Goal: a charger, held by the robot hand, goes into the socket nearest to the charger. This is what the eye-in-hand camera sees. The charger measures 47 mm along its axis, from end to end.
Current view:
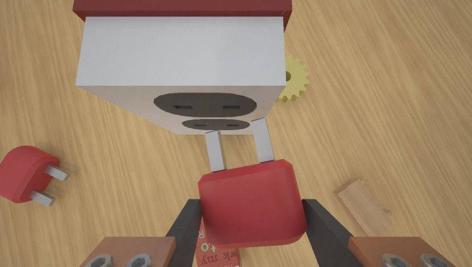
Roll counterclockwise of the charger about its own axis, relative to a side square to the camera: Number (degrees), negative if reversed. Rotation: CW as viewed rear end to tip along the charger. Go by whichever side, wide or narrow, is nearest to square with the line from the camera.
16

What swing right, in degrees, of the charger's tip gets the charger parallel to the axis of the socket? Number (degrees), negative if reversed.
11

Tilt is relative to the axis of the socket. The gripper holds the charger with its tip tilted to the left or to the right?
The tip is tilted to the left.

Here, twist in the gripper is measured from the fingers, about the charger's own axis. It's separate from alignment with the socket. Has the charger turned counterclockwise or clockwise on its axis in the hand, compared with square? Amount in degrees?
Counterclockwise, 18 deg

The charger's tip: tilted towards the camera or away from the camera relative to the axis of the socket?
Away

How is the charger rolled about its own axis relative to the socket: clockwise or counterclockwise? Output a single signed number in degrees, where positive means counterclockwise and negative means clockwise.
18

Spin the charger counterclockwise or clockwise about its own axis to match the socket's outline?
Clockwise

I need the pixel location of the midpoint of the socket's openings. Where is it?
(207, 107)

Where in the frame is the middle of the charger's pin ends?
(234, 125)

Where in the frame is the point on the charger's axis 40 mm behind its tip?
(253, 218)

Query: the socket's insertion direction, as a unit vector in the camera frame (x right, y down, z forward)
[0.00, -0.99, 0.16]

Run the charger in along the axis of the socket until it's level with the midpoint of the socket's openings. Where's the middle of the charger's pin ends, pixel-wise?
(234, 107)

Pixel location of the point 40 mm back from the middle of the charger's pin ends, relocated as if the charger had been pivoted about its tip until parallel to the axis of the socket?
(234, 220)
